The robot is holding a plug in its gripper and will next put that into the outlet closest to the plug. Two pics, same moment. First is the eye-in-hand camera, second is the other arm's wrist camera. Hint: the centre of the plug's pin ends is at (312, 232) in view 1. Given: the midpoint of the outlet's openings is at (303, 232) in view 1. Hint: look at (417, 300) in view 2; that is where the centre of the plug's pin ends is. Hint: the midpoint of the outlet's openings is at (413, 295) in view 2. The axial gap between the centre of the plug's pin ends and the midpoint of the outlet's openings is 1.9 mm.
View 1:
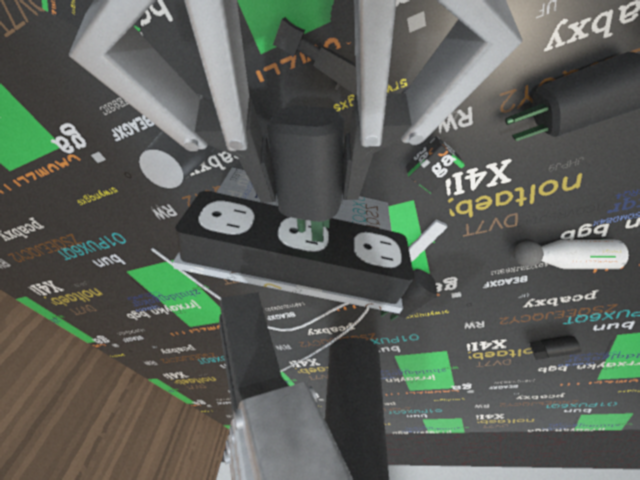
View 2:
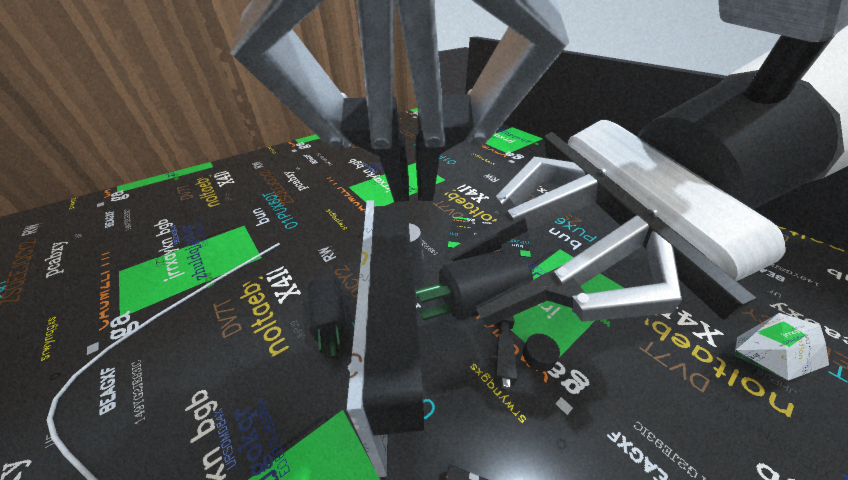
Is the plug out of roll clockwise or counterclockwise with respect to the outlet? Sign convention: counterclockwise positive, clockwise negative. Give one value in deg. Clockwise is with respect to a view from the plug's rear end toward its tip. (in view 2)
-10
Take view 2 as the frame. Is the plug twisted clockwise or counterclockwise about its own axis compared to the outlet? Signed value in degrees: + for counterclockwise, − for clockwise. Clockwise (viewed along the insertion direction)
-10
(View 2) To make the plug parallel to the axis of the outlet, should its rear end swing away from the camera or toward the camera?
Toward
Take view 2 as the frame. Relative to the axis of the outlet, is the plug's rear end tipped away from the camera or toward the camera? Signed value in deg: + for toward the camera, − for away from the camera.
-8
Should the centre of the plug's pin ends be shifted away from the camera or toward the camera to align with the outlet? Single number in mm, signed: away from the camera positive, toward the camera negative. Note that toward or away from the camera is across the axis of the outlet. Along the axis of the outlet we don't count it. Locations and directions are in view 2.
3
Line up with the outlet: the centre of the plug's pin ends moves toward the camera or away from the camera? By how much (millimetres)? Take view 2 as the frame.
3 mm away
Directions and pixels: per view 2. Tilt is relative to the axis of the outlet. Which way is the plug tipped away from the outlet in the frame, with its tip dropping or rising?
dropping
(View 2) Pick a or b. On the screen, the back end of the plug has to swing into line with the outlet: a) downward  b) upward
a
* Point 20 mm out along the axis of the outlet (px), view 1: (310, 204)
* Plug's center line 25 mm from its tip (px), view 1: (309, 194)
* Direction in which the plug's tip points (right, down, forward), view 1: [0.02, 0.74, 0.67]
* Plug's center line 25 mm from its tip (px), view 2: (459, 289)
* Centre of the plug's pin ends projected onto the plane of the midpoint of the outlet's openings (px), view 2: (414, 301)
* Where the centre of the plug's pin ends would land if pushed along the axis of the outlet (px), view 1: (311, 234)
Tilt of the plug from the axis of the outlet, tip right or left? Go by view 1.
Right
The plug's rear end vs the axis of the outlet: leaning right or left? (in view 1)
Left
